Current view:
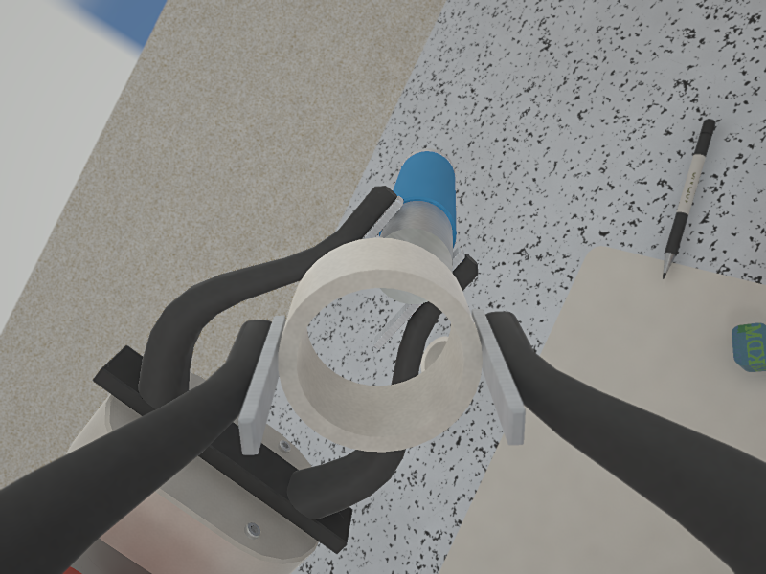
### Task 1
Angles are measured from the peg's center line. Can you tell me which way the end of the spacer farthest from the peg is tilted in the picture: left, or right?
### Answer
Right

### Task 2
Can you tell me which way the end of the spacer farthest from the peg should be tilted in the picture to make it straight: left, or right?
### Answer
Left

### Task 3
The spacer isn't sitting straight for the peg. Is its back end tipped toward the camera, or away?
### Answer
Toward

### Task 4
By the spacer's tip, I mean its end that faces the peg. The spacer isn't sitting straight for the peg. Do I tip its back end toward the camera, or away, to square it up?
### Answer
Away

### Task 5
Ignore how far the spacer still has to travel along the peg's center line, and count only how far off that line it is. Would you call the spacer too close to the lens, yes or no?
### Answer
No

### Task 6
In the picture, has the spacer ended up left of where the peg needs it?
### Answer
Yes

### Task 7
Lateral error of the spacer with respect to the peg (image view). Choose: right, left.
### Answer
Left

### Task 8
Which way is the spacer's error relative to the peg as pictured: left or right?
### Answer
Left
